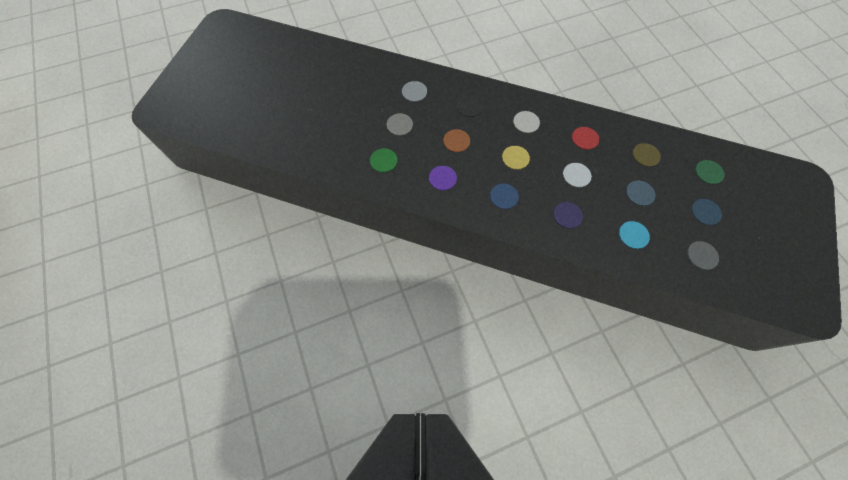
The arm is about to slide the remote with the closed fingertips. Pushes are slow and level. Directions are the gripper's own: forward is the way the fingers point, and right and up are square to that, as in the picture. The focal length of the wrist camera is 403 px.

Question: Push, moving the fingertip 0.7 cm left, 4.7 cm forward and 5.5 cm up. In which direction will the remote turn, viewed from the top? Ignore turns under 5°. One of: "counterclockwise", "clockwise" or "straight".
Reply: clockwise

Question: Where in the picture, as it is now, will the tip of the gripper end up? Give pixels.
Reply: [396, 150]

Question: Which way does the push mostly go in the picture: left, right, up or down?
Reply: up

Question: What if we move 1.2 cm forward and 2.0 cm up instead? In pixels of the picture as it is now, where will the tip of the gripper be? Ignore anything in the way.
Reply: [421, 319]

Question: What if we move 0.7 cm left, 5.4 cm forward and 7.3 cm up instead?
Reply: [397, 82]

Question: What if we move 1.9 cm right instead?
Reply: [508, 426]
